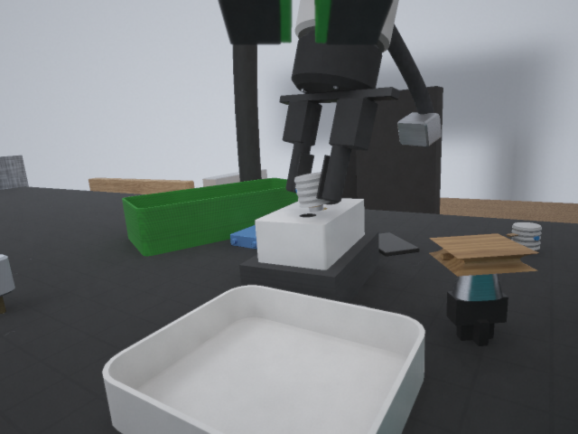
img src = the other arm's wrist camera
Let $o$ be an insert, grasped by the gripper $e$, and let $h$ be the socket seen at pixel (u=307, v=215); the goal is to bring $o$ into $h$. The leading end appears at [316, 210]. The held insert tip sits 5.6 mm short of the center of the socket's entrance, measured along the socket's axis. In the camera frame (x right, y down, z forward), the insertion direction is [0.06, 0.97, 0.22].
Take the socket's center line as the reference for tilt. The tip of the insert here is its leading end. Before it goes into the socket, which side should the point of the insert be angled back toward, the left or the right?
It should be angled back toward the left.

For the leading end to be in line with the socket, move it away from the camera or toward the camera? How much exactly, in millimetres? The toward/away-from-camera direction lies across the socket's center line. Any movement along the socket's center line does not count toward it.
Can't tell exactly from this view: probably between 2 mm toward and 13 mm away. A closer look or another angle would help.
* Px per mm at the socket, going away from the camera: 0.3
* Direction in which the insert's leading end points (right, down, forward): [0.19, 0.96, 0.19]
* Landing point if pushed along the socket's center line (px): [316, 217]
